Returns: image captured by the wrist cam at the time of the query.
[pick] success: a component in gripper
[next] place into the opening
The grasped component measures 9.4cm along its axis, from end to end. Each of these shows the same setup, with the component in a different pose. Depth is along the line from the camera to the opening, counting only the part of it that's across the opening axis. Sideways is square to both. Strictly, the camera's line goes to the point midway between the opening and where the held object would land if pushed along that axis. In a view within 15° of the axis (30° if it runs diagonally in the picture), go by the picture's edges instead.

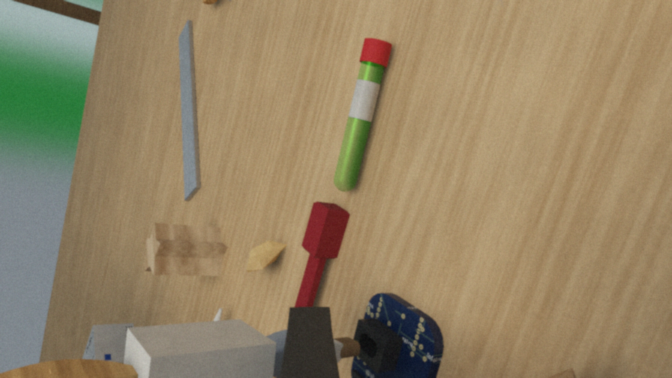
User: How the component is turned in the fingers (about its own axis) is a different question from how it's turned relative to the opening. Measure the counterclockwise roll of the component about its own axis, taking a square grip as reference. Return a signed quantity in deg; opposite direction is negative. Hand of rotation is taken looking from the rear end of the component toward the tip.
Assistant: 11
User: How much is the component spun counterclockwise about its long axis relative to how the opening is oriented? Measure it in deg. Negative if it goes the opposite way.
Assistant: 11
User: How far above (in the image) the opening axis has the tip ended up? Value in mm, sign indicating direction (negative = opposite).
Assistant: 0.1
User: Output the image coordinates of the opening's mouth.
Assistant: (367, 345)
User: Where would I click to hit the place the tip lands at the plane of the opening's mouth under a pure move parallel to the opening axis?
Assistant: (367, 344)
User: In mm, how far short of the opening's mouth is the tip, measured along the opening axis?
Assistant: 5.9 mm

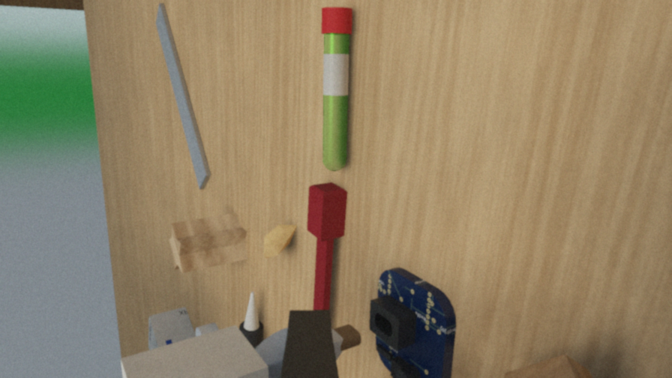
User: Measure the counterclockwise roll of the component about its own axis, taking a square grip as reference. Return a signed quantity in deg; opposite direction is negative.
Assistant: 0
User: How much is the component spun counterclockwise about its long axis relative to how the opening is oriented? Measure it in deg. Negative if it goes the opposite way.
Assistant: 0
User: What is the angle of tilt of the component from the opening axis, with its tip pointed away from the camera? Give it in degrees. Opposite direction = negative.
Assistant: 0
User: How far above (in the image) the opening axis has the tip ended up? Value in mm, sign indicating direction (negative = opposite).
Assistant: 0.2
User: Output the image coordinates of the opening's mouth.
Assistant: (383, 324)
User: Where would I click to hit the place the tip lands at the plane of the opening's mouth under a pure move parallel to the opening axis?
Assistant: (383, 324)
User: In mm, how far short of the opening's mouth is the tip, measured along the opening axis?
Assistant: 11.2 mm
